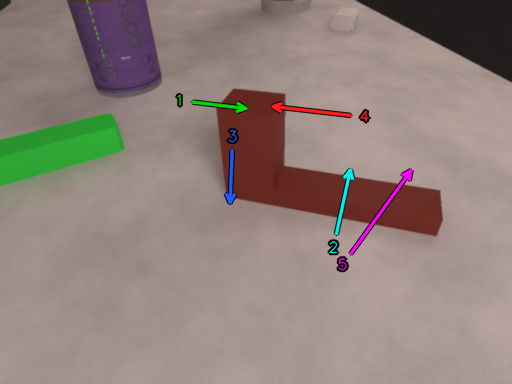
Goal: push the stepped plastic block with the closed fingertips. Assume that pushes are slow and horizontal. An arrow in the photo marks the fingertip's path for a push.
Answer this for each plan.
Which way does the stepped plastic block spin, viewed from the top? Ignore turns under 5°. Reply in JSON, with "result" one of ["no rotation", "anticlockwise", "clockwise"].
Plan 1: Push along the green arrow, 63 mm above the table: {"result": "no rotation"}
